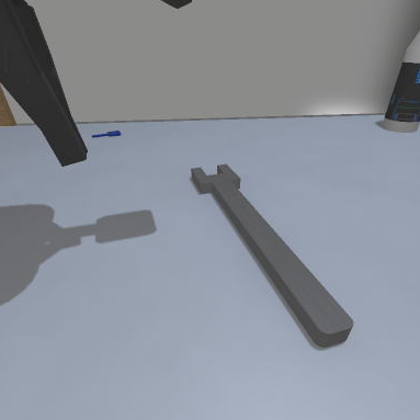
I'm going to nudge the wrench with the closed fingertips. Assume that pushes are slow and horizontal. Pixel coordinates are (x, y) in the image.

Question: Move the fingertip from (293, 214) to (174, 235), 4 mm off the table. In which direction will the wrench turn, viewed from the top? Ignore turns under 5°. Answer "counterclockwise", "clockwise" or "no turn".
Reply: clockwise
